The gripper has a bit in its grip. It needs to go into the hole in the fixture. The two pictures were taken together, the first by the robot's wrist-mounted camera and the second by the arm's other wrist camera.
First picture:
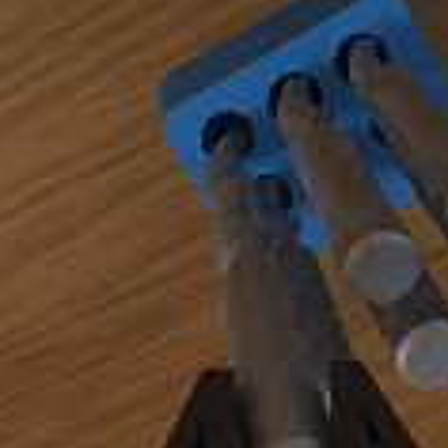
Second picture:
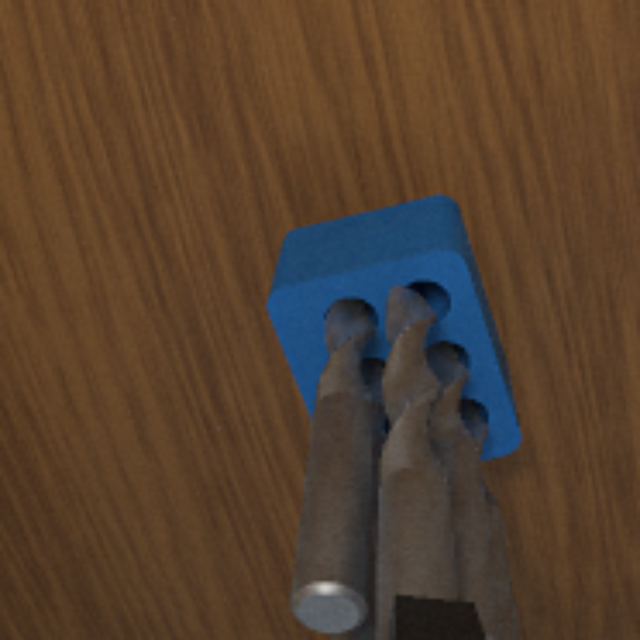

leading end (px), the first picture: [225, 153]
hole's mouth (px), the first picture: [228, 137]
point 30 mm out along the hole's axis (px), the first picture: [239, 181]
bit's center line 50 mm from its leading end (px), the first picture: [243, 238]
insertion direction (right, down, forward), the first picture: [-0.11, -0.19, 0.98]
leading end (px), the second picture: [411, 301]
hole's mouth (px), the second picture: [423, 303]
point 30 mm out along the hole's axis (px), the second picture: [426, 371]
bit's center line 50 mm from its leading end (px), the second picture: [412, 422]
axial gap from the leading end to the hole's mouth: 2 mm
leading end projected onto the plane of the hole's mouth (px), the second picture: [410, 297]
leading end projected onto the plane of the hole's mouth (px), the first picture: [225, 151]

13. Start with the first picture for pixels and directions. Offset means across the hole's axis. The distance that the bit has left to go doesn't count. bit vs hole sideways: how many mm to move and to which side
1 mm, right

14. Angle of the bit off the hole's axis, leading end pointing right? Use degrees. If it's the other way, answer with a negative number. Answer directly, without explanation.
1

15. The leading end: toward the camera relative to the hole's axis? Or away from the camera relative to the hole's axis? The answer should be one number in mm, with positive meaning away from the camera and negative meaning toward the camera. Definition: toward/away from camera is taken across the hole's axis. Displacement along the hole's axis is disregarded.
3

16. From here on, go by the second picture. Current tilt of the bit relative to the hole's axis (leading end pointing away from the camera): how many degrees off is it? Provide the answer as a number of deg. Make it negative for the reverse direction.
1
